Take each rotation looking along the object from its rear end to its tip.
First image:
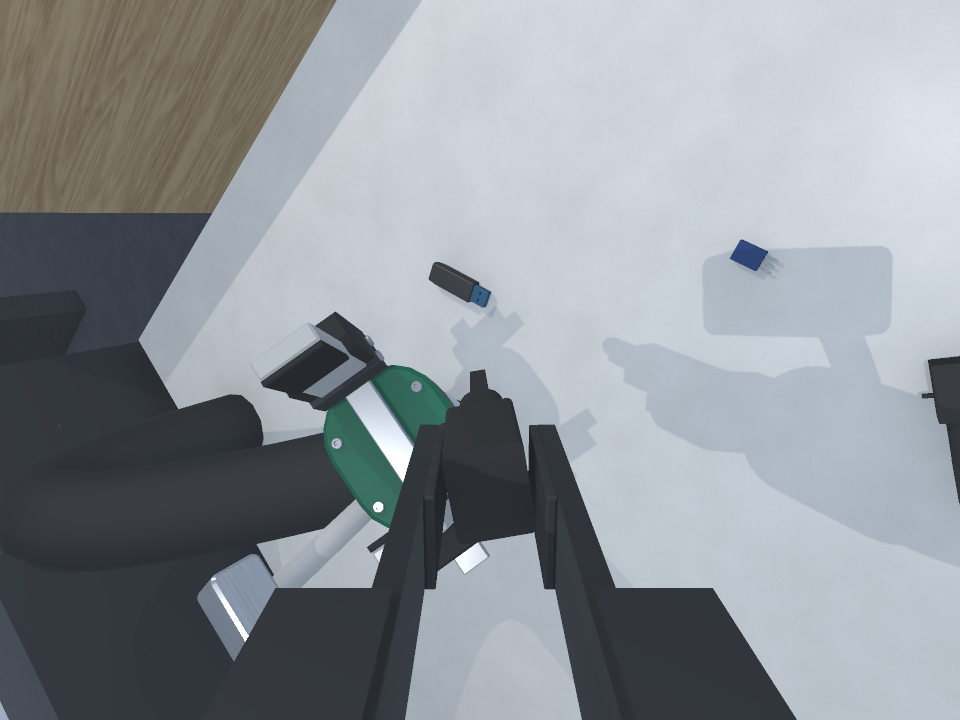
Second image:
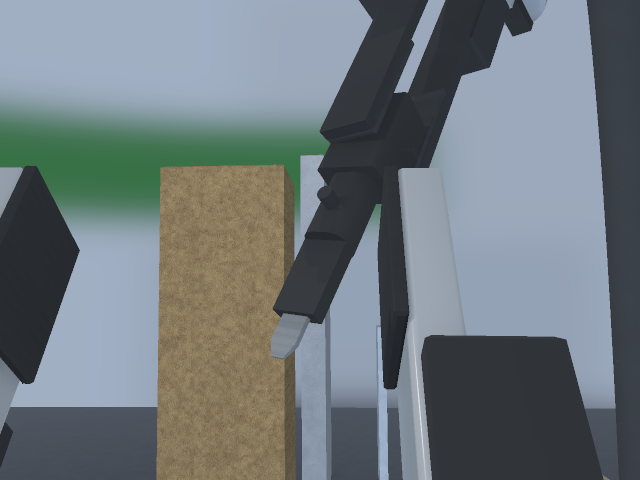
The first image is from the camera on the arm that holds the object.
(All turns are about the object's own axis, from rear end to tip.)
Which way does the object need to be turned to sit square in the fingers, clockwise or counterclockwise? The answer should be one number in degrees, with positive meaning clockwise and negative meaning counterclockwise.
+10

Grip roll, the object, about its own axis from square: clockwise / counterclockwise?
Counterclockwise
